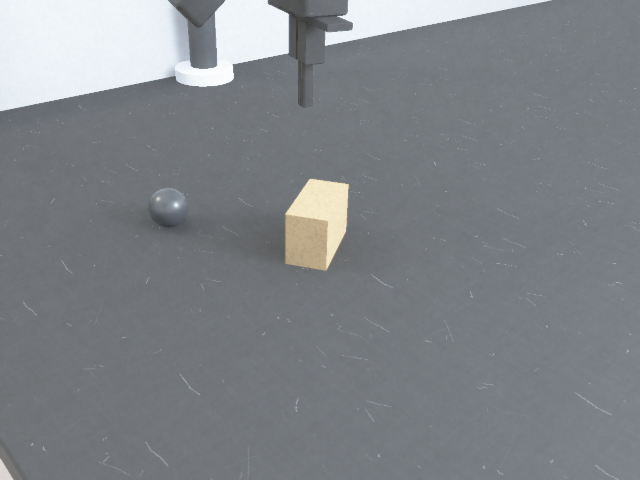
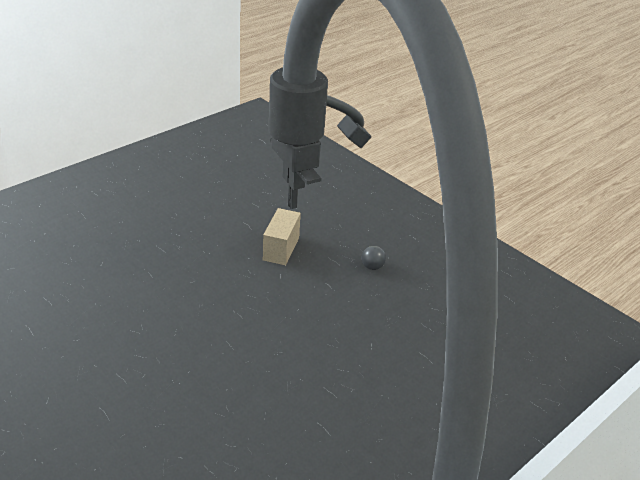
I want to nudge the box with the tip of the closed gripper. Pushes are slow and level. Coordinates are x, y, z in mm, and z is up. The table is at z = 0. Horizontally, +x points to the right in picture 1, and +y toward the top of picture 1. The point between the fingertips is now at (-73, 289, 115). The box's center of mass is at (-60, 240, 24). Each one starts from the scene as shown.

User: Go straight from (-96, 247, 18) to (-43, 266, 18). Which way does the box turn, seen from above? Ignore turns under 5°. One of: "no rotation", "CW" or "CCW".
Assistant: CW

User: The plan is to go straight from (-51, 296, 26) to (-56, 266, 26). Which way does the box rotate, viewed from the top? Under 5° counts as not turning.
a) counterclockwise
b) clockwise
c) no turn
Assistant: c

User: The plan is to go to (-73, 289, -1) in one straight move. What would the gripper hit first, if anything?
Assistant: The box
